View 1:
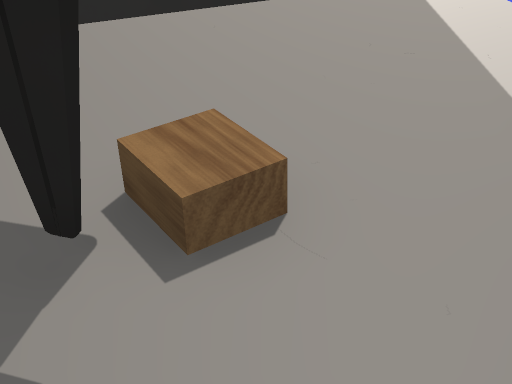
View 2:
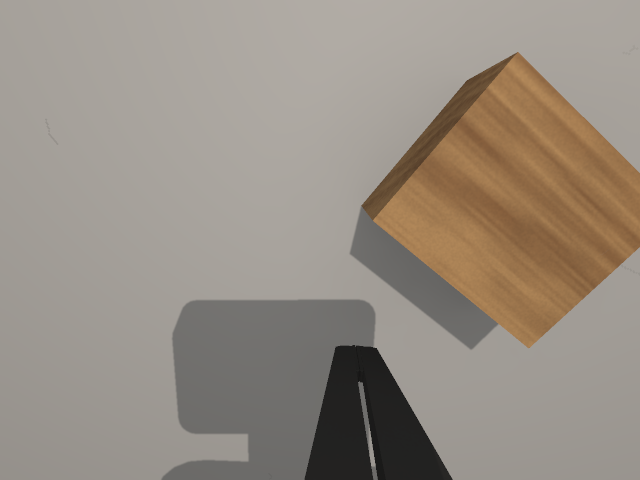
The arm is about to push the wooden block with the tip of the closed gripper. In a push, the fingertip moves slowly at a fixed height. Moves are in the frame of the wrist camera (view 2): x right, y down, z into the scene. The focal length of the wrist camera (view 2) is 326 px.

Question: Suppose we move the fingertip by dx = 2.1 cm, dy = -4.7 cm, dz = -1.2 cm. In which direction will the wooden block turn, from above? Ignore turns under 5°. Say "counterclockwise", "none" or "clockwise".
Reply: clockwise
